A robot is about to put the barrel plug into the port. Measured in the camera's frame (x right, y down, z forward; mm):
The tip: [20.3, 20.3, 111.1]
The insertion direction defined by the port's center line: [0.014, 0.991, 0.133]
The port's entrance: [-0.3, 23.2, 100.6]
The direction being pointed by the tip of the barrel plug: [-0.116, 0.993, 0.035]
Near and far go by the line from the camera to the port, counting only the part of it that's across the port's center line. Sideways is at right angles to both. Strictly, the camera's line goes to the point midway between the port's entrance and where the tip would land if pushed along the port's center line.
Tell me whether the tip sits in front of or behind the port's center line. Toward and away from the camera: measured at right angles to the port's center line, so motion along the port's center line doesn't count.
behind

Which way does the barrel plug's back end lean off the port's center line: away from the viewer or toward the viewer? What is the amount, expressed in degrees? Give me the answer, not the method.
away, 6°

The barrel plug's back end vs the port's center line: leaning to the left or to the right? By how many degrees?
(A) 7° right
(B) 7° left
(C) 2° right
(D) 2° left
A

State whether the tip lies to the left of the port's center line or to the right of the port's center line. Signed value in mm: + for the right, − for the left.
+19.6
